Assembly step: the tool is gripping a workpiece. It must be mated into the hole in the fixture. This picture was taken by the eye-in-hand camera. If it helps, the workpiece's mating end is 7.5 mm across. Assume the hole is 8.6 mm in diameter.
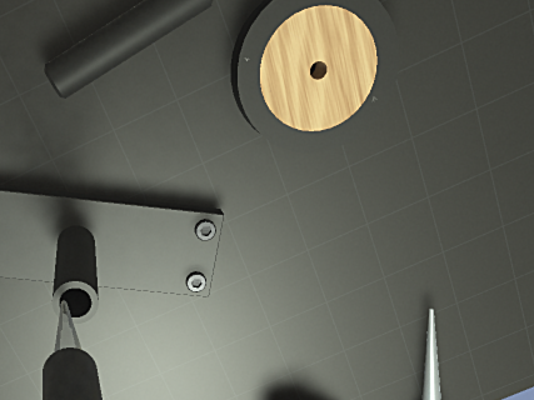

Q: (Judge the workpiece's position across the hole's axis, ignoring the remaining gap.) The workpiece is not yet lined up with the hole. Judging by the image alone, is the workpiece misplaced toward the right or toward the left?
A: Toward the left
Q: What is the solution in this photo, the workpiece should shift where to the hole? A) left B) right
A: B
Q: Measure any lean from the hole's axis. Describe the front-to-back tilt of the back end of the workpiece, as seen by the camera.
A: Leaning toward the camera
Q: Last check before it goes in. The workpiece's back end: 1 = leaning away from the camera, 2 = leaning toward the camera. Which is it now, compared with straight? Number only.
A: 2
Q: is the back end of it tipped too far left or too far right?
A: right
